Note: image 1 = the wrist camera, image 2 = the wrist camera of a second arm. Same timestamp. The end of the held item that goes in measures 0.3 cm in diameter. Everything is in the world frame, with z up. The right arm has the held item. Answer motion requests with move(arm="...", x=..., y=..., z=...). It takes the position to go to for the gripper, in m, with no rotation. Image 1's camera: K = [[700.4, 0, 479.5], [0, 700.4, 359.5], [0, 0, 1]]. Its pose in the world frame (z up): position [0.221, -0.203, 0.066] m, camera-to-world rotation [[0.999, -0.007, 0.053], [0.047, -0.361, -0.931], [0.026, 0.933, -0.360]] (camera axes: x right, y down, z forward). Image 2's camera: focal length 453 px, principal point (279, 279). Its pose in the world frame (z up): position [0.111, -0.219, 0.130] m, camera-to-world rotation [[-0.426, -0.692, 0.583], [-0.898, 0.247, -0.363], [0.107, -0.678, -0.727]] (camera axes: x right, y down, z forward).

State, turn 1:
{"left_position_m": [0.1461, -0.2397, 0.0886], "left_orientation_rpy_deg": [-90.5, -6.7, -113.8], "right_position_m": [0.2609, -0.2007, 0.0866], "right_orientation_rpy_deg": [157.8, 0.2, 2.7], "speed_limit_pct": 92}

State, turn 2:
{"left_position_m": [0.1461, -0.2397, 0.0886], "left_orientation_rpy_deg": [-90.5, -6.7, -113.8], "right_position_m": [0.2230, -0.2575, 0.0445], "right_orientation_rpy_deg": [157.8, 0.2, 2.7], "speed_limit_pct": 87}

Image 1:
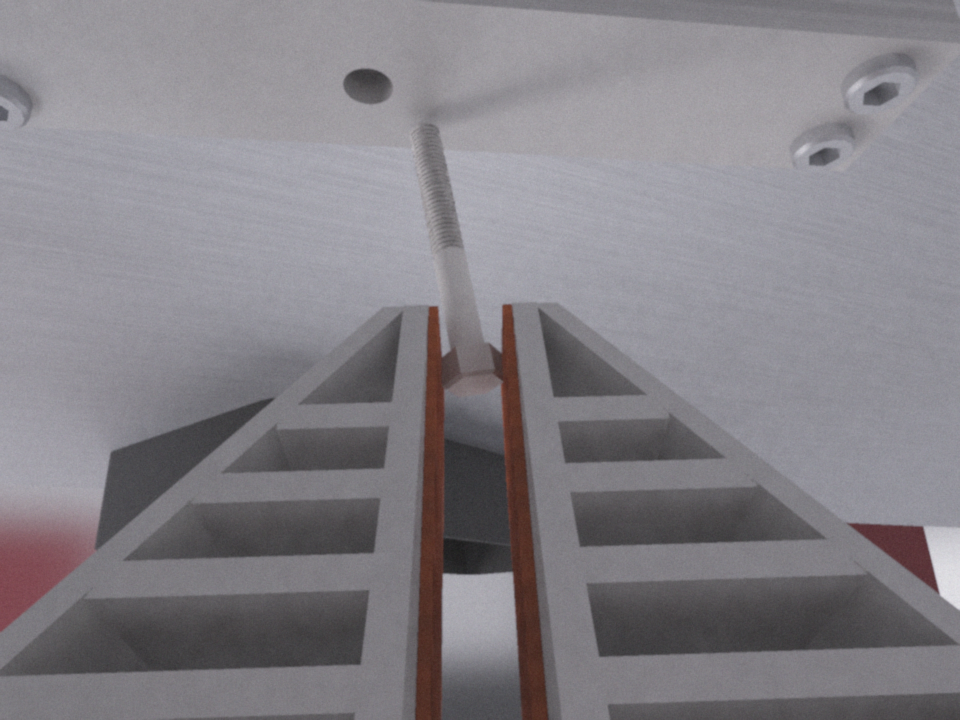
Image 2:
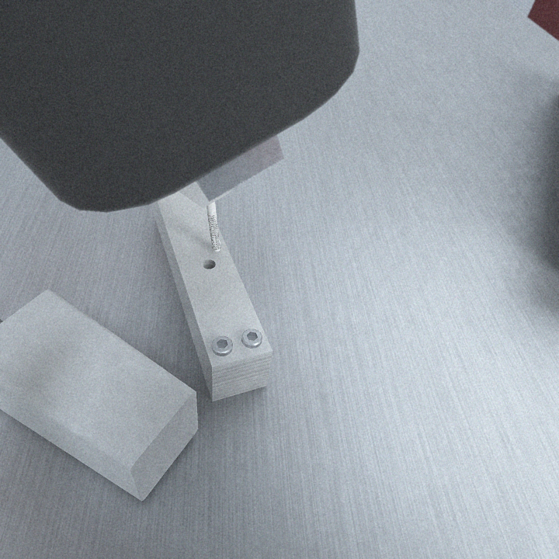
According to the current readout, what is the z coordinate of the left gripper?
0.0886 m
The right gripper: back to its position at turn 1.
move(arm="right", x=0.2609, y=-0.2007, z=0.0866)
